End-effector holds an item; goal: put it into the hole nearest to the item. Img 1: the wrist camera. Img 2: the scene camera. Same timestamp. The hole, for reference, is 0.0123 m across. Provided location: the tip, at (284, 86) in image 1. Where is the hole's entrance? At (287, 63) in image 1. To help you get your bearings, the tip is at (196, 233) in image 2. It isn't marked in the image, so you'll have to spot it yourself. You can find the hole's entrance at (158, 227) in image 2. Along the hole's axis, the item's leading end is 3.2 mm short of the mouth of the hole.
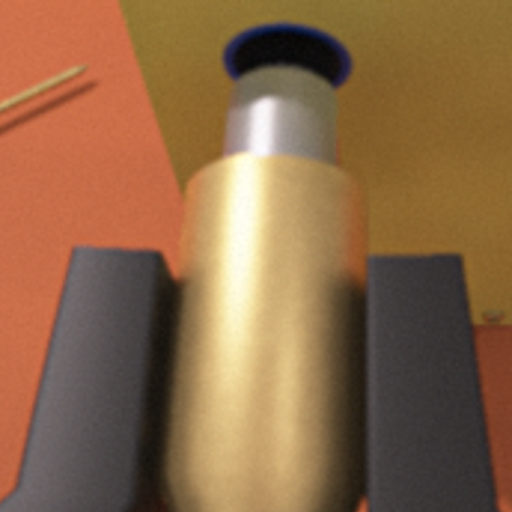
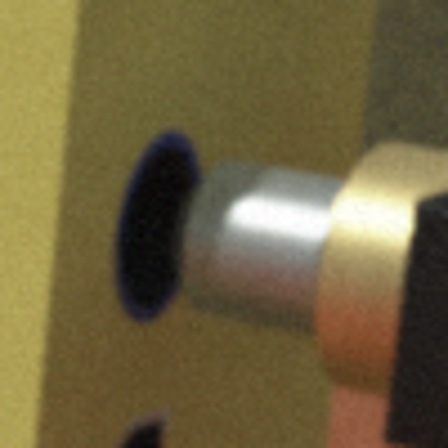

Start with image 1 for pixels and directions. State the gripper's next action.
It's lined up and straight, so slide it straight in.
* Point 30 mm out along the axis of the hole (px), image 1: (271, 320)
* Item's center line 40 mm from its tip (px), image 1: (263, 455)
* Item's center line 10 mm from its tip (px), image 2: (319, 257)
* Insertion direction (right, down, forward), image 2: [-0.90, -0.21, 0.39]
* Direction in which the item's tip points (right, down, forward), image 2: [-0.90, -0.21, 0.39]
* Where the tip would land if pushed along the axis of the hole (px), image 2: (157, 225)
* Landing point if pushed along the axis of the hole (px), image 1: (286, 63)
